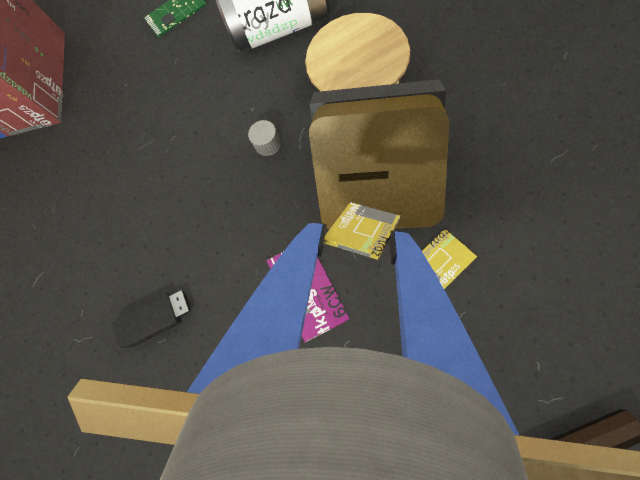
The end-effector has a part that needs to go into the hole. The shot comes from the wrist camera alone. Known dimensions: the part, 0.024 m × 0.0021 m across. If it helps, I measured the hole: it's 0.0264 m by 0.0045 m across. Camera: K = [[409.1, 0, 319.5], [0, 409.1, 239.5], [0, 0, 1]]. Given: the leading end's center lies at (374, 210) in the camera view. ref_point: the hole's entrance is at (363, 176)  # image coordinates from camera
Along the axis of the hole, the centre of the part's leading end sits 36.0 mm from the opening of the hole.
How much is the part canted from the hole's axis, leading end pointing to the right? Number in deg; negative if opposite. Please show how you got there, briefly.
Leading end at (374, 210)
30 mm back along its center line: (351, 246)
If it were straight, that would be at (375, 249)
The difference has a component of 23.9 px to the left
At about 2.51 px/mm, that's 23.9 / 2.51 = 9.5 mm
Its rear end leans asin(9.5 / 30) = 18° that way, so its leading end points to the right
=> 18
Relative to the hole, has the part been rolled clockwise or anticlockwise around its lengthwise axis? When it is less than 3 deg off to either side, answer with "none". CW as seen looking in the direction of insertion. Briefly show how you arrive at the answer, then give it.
Across its leading end, its midline runs from (350, 204) to (400, 217)
Matched to the hole, that would run from (350, 207) to (400, 213)
So it's rolled about 10° clockwise
=> Clockwise
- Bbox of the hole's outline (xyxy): [338, 170, 388, 181]
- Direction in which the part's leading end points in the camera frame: [0.41, -0.54, 0.74]
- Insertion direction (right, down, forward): [0.10, -0.57, 0.81]
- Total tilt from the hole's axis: 19 deg
